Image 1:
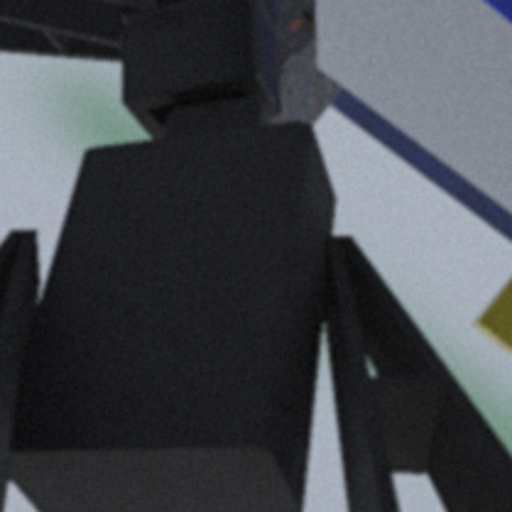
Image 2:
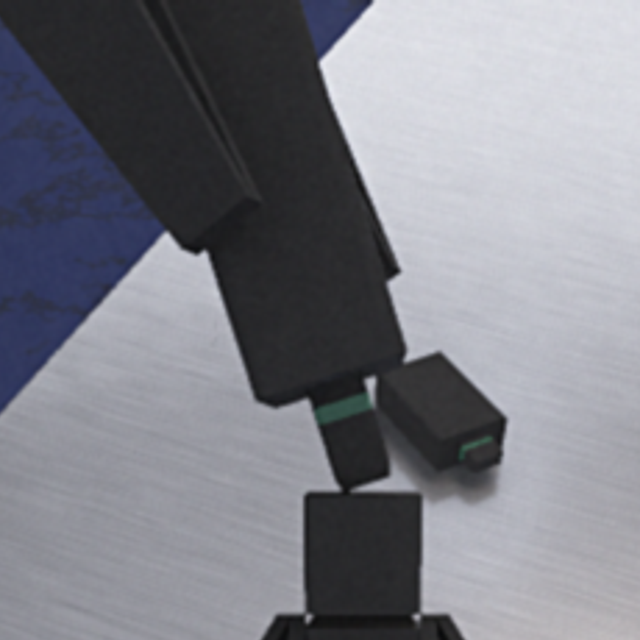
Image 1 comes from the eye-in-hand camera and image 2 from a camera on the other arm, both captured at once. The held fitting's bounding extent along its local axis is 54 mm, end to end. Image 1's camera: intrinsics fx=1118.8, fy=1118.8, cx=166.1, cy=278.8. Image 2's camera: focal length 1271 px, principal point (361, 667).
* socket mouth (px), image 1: (202, 110)
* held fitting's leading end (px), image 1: (221, 116)
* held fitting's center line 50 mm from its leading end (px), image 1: (153, 455)
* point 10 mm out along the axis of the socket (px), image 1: (203, 178)
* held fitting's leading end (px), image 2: (367, 483)
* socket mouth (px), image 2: (362, 494)
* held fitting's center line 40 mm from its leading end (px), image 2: (245, 100)
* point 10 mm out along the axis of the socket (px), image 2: (363, 396)
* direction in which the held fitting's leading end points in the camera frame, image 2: [0.31, 0.94, 0.16]
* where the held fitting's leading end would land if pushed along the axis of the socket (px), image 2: (367, 495)
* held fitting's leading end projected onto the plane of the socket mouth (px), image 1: (221, 108)
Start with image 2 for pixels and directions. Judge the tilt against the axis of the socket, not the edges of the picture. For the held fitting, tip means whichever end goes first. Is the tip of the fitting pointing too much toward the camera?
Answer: No
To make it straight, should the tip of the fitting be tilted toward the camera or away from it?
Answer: The tip should be tilted 4° toward the camera.
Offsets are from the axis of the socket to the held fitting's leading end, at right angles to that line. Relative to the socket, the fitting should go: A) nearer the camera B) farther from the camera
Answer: A
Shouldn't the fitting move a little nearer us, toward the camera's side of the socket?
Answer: Yes
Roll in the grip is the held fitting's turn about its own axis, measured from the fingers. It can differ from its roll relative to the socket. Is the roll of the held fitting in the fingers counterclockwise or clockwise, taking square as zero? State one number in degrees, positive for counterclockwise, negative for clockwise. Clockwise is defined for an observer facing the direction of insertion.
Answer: 19
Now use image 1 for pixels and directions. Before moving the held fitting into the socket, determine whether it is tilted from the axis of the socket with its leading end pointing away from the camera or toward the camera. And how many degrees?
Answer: away, 16 degrees
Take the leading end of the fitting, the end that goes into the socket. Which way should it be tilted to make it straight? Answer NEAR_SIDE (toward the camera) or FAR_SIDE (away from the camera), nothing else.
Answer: NEAR_SIDE
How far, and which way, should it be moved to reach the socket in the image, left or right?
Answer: 2.5 mm left
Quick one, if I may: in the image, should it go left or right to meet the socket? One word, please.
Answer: left
